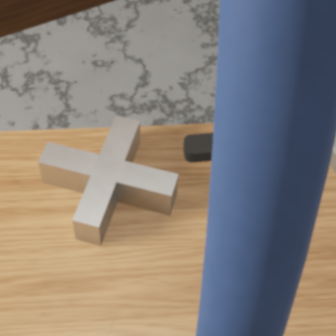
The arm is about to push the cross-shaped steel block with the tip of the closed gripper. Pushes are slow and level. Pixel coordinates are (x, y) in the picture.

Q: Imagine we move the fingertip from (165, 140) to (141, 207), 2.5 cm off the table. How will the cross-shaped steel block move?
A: It slides, and turns clockwise by about 30° (seen from above).
